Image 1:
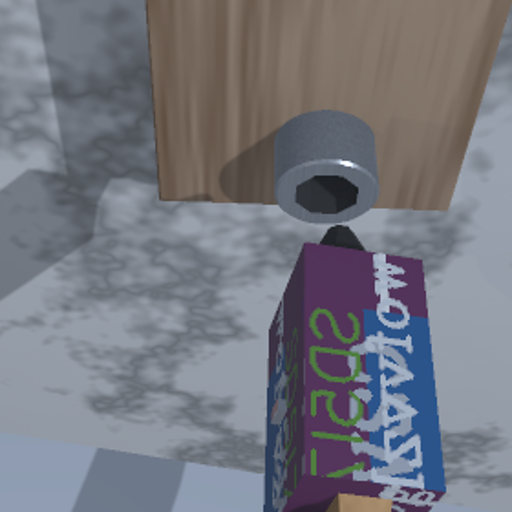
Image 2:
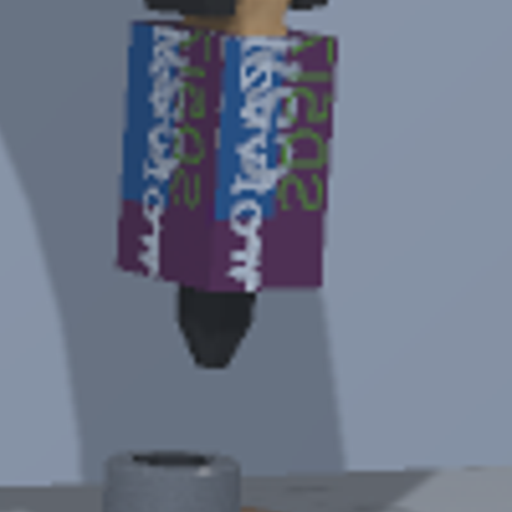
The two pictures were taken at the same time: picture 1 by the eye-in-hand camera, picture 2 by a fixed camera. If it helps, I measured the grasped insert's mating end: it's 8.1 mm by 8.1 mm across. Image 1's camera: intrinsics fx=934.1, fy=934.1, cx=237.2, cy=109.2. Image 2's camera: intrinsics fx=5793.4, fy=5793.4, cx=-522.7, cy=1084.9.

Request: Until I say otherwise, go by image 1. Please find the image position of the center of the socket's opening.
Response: (326, 195)
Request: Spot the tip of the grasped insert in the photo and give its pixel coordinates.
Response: (339, 232)
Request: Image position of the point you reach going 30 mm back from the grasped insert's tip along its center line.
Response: (346, 450)
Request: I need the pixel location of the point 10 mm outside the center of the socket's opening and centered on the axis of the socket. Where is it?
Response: (328, 251)
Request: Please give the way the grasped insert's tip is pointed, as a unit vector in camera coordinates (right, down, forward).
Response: [0.05, -0.72, 0.69]
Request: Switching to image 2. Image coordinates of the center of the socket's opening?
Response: (173, 460)
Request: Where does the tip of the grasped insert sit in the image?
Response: (211, 366)
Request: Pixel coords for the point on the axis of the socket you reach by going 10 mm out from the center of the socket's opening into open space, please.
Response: (176, 372)
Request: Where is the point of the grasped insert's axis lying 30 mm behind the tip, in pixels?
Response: (229, 98)
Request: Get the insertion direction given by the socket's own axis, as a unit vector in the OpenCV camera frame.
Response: [-0.01, 0.97, 0.26]
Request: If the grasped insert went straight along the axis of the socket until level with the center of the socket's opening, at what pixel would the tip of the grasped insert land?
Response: (207, 468)
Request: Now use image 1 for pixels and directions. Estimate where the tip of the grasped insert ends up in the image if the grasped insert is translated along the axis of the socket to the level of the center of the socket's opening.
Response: (336, 165)
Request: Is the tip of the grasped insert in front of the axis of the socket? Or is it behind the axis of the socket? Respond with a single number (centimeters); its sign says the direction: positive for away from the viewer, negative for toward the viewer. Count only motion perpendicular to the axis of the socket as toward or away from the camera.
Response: -0.68
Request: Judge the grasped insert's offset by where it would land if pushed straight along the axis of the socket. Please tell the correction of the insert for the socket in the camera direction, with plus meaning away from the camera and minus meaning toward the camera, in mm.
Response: +6.8 mm
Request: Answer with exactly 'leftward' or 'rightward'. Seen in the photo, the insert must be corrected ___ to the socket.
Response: leftward
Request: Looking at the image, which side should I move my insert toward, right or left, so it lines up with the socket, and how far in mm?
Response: Left, 1.6 mm
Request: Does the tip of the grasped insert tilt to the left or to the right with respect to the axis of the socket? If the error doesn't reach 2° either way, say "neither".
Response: neither
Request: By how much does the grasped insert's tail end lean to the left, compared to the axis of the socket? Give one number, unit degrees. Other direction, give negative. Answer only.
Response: +1.0
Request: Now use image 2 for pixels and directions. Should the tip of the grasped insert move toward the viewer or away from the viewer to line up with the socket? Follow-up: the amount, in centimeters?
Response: away, 0.57 cm
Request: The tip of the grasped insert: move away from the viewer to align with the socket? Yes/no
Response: yes
